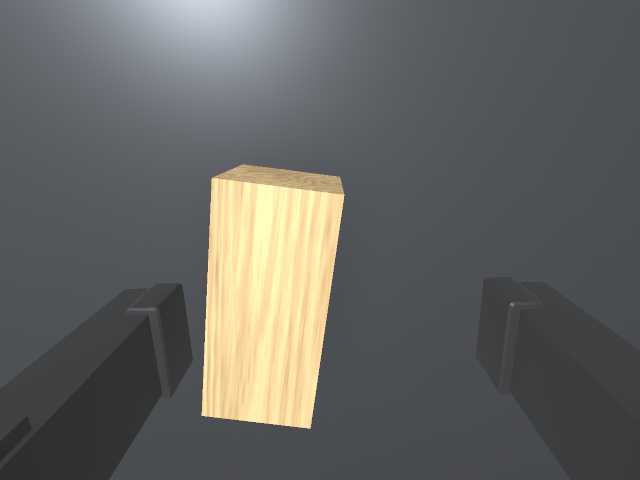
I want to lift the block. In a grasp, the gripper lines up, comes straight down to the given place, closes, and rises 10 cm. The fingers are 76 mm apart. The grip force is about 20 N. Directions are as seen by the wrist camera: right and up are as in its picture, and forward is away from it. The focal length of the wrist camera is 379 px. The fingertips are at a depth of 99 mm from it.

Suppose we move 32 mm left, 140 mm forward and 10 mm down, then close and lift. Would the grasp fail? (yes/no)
no

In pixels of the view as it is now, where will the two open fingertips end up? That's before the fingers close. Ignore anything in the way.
[214, 291] and [334, 289]

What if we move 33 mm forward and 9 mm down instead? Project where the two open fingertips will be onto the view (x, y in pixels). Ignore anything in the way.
[220, 328] and [439, 325]

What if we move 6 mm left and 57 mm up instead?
[164, 109] and [453, 100]

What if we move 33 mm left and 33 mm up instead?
[64, 197] and [351, 190]

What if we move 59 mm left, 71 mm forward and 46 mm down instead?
[111, 390] and [279, 389]

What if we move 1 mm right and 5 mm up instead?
[192, 304] and [482, 299]

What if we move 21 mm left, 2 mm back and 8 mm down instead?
[104, 355] and [397, 352]
